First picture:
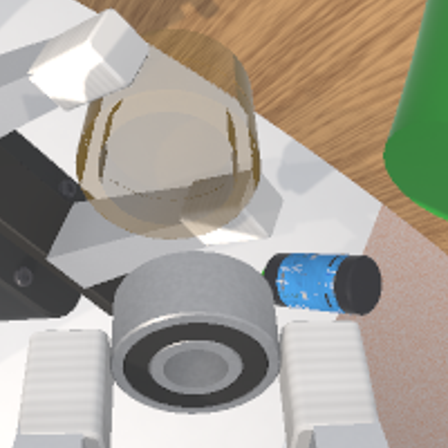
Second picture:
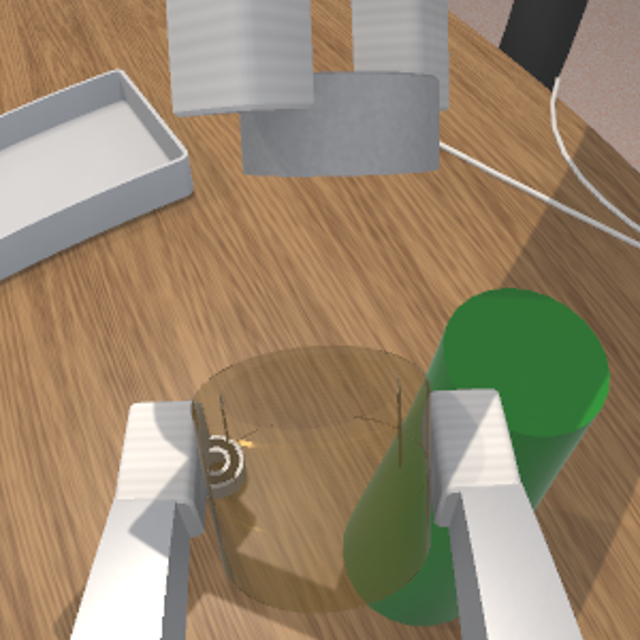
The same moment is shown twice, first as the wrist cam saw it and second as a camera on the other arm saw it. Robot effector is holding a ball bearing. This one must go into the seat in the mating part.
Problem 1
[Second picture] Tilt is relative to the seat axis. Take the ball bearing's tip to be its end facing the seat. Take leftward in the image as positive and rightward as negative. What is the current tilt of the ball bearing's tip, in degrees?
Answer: 3°
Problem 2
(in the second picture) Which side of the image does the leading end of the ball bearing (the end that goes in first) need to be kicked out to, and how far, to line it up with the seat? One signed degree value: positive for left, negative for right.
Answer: -3°
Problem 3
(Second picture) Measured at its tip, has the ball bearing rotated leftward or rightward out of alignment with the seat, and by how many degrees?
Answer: Leftward, 3°
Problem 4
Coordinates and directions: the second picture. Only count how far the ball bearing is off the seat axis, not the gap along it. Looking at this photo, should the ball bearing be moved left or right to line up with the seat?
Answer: It should be moved left.
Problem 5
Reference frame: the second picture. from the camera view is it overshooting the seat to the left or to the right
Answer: to the right
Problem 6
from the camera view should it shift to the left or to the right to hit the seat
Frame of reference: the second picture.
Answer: to the left
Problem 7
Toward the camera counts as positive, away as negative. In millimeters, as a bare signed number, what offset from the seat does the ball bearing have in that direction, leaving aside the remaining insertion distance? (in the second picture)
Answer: -1
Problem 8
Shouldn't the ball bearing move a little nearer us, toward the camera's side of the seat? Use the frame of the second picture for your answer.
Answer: Yes
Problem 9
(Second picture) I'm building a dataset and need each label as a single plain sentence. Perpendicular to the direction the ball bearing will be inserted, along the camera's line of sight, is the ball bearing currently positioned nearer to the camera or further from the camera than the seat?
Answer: It is positioned further from the camera.
